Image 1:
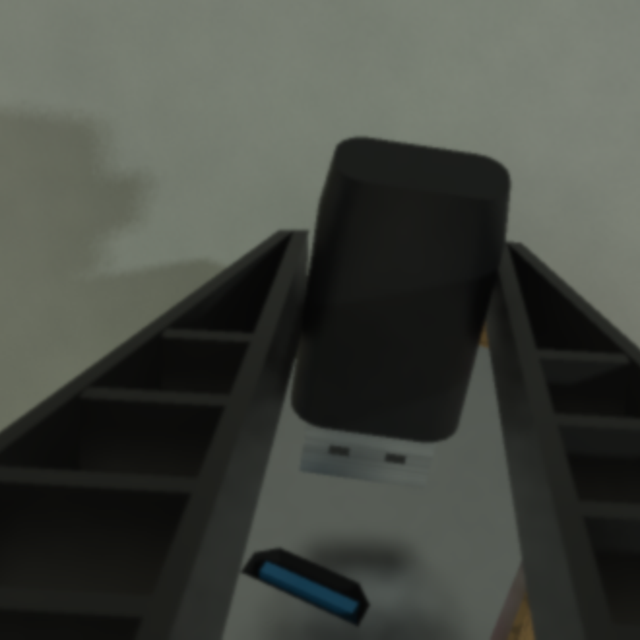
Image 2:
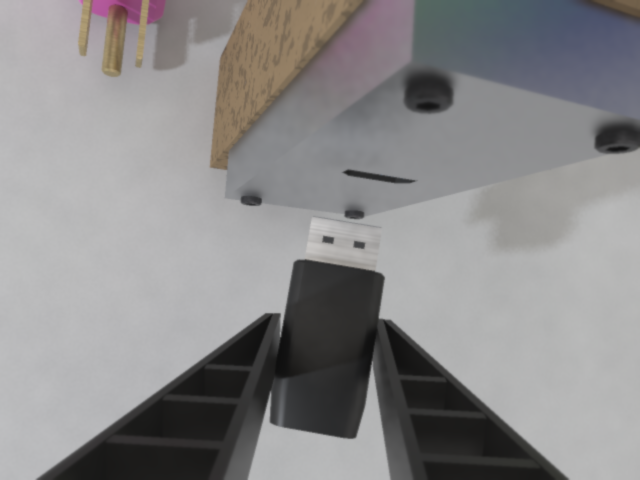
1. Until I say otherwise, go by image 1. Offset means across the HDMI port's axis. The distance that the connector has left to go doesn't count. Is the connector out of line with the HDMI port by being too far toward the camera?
No
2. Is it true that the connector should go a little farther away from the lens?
No
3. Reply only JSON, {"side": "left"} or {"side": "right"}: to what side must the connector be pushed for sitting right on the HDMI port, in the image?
{"side": "left"}
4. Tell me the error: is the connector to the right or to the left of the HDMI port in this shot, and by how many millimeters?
To the right, 5.4 millimeters
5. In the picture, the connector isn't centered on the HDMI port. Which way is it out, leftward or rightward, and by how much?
Rightward, 5.4 mm
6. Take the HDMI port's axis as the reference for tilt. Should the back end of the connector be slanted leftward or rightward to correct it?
It should be slanted leftward.
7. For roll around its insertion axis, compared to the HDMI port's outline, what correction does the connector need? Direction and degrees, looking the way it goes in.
Clockwise 22°
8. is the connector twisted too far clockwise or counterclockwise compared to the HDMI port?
counterclockwise
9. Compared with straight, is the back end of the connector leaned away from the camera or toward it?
Toward the camera
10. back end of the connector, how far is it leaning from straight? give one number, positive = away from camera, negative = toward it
-2°
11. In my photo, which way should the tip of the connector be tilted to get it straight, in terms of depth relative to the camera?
Toward the camera
